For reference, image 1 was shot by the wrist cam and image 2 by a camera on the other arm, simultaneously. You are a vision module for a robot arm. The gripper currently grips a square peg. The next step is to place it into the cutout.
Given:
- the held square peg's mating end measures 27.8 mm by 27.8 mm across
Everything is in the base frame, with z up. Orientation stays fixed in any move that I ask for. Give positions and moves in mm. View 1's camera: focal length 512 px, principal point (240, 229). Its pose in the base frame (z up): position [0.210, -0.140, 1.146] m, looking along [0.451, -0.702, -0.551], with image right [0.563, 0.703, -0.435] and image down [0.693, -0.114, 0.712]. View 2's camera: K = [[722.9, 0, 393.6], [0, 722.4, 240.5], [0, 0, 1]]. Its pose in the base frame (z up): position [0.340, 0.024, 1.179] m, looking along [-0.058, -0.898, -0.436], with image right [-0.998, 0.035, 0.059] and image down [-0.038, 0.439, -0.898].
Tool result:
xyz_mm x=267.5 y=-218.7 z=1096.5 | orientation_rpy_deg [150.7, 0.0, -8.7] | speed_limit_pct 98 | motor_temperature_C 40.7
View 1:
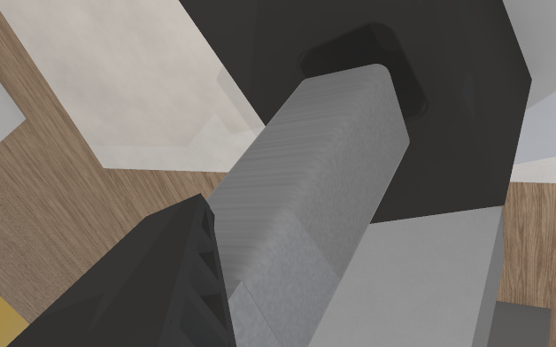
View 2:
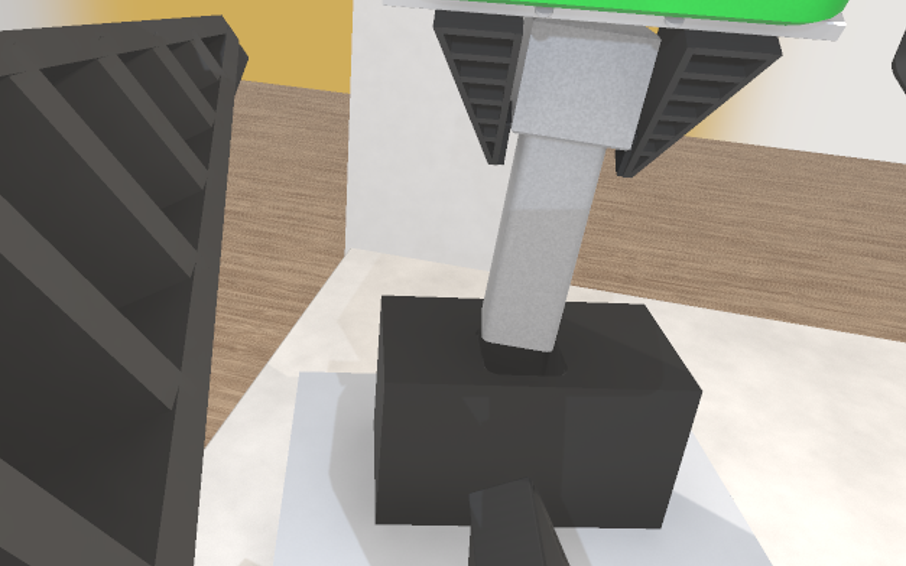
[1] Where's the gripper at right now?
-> x=267.5 y=-218.7 z=1096.5
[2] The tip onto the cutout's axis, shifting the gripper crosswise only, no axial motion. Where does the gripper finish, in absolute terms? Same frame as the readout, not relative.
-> x=264.4 y=-218.8 z=1096.5
